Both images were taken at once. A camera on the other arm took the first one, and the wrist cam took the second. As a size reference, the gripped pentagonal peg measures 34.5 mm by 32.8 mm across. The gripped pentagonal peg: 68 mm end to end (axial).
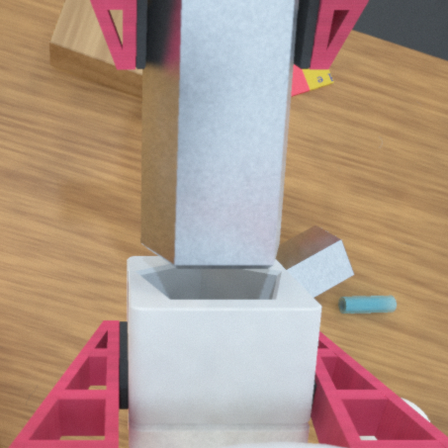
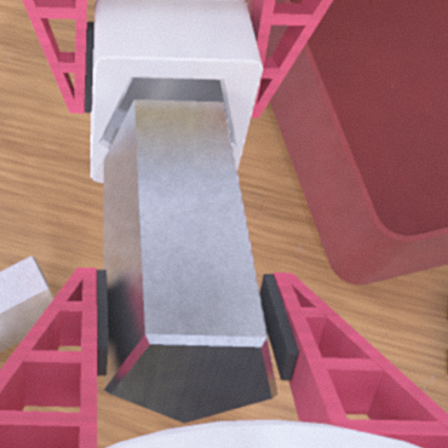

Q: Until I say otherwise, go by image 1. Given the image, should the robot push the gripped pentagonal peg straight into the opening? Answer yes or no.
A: Yes. It's lined up and straight, so guide it straight in.

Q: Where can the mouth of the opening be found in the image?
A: (212,278)

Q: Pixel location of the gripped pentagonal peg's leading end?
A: (213,253)

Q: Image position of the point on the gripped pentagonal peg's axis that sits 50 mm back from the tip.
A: (223,28)

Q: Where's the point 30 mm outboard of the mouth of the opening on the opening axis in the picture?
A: (217,152)

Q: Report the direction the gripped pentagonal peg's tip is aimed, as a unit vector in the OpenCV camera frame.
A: [0.00, 0.96, 0.28]

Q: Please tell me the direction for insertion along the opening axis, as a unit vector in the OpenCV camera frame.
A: [0.00, 0.96, 0.28]

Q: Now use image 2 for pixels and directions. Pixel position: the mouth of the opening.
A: (170,127)

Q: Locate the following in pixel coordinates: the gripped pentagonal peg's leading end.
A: (171,143)

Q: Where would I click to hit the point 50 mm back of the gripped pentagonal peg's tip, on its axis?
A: (187,305)

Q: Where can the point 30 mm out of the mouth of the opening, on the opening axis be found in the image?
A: (178,211)

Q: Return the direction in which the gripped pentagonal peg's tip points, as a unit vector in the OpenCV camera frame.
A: [0.02, -0.74, 0.67]

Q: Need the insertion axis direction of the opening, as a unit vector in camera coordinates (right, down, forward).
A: [0.02, -0.74, 0.67]

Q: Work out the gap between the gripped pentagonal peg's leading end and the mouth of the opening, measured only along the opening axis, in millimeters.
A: 6.3 mm

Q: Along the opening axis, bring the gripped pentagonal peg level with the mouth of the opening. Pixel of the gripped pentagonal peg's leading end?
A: (170,127)

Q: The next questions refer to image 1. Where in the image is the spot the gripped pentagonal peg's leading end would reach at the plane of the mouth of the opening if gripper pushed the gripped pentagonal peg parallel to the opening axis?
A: (212,278)

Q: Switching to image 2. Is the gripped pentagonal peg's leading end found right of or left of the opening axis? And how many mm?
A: 0.0 mm
